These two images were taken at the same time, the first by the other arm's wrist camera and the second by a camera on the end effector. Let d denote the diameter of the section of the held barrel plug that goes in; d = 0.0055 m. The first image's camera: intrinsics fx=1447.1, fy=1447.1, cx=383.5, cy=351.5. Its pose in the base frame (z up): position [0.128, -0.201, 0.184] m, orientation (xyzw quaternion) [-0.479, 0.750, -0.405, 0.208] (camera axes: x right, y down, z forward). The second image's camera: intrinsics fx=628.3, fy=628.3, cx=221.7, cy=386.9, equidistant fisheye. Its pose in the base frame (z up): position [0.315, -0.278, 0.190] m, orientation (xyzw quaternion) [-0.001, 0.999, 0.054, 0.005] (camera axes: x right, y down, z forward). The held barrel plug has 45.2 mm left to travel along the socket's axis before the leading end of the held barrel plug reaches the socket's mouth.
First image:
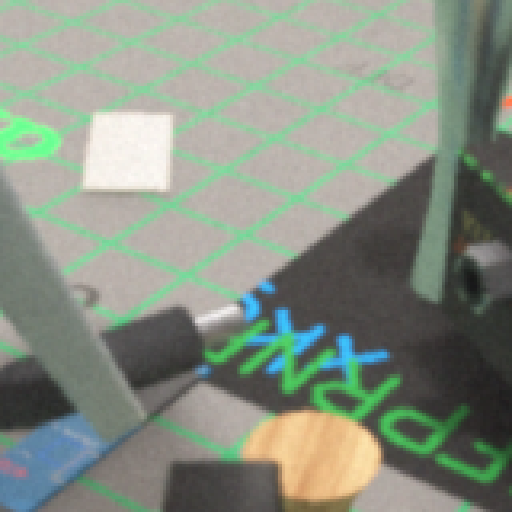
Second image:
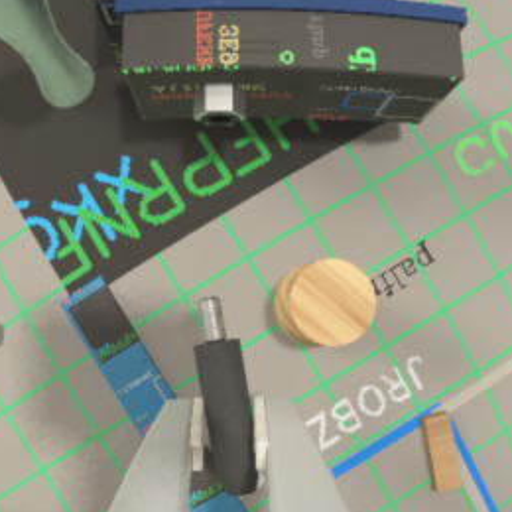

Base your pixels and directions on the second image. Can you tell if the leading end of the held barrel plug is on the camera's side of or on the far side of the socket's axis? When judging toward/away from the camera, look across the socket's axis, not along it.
Camera's side
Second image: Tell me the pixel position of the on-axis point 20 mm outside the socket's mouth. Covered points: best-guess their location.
[220, 195]
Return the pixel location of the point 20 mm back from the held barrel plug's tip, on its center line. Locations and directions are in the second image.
[222, 378]
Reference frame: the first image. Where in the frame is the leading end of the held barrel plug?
[241, 318]
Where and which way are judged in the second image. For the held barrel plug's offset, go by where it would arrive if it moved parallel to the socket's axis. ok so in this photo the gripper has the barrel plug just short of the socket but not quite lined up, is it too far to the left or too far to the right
too far to the left
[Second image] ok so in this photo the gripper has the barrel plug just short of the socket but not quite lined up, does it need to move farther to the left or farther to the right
farther to the right
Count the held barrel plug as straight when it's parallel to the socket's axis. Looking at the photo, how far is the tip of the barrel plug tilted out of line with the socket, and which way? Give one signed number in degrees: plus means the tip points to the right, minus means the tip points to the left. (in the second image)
-10°
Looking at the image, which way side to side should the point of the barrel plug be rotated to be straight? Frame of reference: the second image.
Right
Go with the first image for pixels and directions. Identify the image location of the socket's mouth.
[471, 281]
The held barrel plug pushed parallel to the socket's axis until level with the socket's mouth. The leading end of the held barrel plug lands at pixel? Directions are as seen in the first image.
[464, 268]
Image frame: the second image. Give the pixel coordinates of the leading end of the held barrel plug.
[208, 297]
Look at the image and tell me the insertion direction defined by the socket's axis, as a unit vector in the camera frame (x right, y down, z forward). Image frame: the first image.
[0.88, -0.22, 0.42]
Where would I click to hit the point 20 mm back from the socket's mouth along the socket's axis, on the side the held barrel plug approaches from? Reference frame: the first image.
[376, 303]
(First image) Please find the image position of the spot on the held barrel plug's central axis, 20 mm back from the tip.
[141, 353]
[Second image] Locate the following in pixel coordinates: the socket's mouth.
[219, 119]
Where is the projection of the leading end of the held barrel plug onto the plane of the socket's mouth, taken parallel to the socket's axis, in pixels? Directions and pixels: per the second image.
[207, 117]
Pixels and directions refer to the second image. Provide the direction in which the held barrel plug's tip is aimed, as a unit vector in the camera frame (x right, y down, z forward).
[-0.17, -0.98, -0.11]
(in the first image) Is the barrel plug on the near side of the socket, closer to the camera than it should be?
No
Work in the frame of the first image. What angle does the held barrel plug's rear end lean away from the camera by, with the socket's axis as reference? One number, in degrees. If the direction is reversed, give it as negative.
-7
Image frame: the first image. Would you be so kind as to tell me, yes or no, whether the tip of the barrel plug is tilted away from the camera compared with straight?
Yes
